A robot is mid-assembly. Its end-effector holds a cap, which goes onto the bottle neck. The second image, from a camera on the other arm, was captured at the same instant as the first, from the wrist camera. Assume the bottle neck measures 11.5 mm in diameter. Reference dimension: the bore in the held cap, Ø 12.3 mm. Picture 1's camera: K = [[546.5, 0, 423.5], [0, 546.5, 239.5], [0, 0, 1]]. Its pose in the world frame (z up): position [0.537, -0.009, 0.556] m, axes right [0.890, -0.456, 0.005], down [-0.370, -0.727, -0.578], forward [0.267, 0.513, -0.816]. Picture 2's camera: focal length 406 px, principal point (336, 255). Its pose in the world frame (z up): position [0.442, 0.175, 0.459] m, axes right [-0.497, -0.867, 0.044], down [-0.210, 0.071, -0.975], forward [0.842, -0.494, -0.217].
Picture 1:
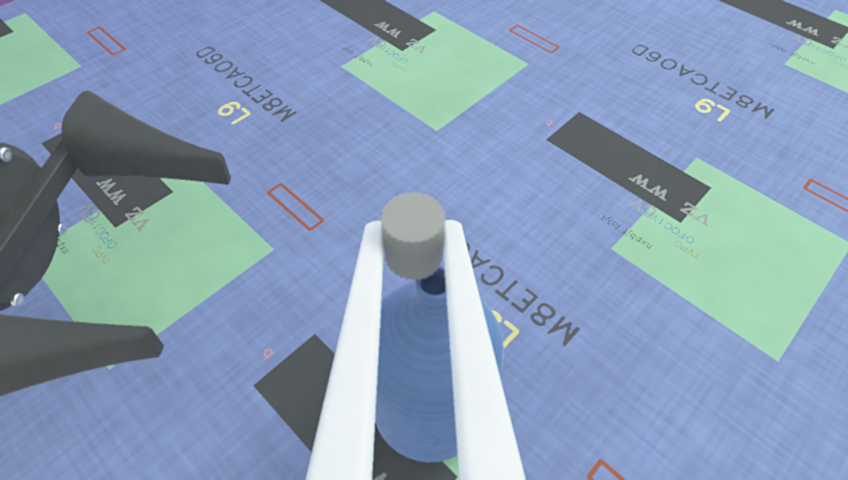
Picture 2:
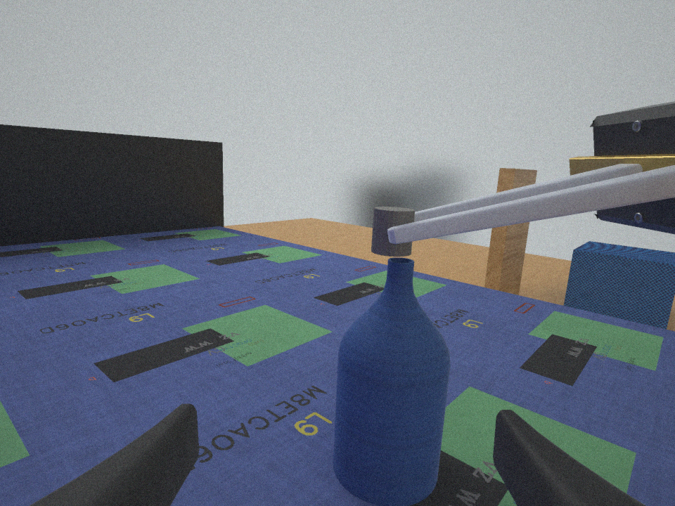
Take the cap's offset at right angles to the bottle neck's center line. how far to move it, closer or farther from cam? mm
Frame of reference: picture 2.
farther, 7 mm
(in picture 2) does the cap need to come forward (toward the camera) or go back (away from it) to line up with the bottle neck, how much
back, 7 mm
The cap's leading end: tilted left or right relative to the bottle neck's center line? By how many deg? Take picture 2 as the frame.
0°
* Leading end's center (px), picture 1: (413, 255)
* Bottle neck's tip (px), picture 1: (435, 281)
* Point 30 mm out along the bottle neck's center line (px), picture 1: (437, 218)
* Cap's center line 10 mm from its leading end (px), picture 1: (413, 235)
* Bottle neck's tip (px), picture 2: (401, 260)
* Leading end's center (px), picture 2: (391, 252)
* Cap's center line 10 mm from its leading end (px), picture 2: (392, 228)
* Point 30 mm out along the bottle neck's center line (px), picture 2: (406, 191)
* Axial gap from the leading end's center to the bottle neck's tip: 5 mm
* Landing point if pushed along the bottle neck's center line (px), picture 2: (390, 263)
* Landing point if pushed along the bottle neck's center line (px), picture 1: (413, 264)
